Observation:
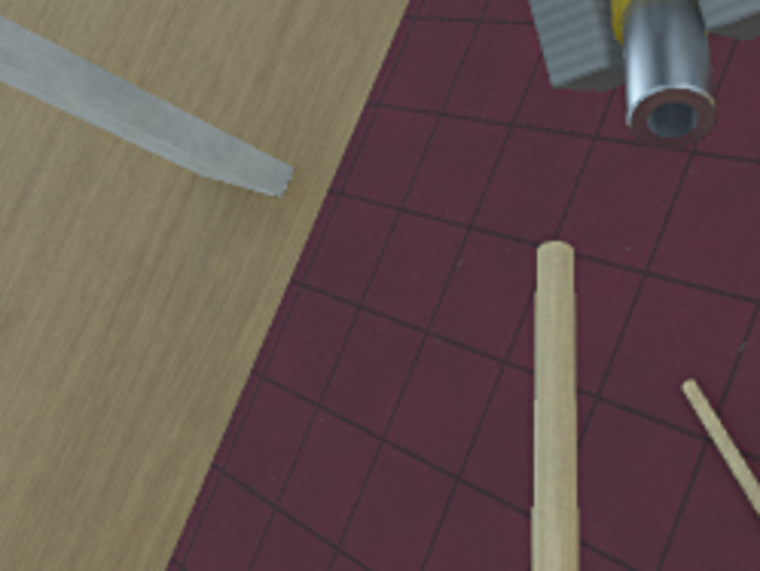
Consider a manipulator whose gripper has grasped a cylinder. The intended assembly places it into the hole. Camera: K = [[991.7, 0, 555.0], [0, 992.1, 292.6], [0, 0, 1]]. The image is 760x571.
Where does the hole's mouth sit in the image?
(672,120)

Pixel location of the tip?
(555,251)

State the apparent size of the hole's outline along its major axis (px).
50

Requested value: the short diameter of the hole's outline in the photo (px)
36

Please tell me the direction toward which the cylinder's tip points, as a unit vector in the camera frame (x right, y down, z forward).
[0.00, -0.80, 0.59]

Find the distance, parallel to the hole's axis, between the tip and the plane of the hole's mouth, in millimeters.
18.0 mm

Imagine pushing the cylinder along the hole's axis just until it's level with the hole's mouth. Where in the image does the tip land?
(555,159)

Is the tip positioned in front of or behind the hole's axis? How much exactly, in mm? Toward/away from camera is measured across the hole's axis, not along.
6.8 mm behind

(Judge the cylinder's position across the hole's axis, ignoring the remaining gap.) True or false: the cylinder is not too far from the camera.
False
